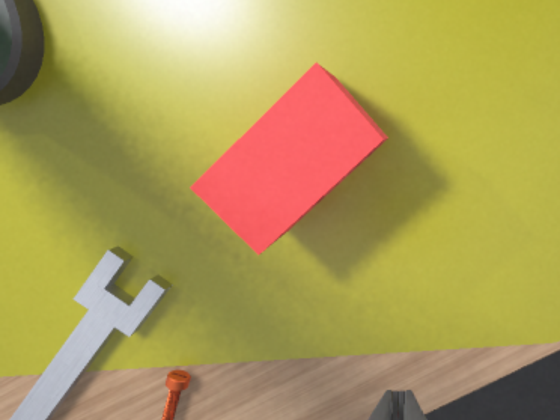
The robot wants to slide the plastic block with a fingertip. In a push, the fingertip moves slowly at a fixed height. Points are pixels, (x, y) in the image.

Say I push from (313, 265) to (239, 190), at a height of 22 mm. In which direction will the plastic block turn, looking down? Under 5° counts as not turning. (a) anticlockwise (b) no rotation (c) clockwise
c
